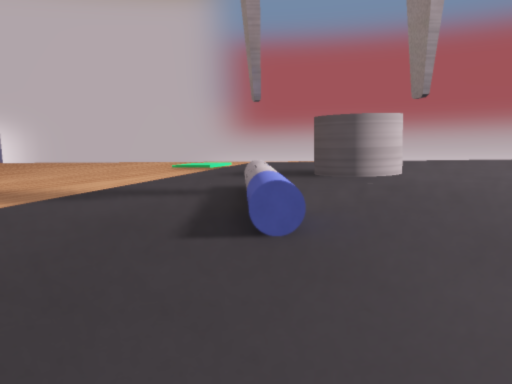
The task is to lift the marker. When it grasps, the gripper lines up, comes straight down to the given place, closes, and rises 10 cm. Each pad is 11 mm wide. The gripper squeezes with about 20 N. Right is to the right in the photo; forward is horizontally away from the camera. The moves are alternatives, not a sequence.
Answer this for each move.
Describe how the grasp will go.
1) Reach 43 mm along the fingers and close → A finger hits the marker on the way in.
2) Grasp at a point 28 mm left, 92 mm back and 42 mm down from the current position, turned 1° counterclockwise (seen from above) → It's held firmly, and lifts cleanly.
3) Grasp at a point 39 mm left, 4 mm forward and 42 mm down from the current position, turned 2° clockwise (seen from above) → It's held firmly, and lifts cleanly.
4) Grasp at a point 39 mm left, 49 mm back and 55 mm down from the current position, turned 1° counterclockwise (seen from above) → A finger hits the table on the way in.
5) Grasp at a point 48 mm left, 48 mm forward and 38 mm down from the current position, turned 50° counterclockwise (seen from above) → It slips out as the fingers close.
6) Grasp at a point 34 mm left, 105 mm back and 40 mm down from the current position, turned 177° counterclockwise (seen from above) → The fingers miss it, and close on air.
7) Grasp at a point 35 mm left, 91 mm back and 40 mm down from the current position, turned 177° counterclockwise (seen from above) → It's held firmly, and lifts cleanly.
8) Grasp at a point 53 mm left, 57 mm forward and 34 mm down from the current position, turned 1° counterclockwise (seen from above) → The fingers miss it, and close on air.
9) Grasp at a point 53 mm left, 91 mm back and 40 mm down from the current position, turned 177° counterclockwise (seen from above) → It's held firmly, and lifts cleanly.
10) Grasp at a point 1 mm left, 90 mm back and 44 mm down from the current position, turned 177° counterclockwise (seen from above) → A finger hits the marker on the way in.
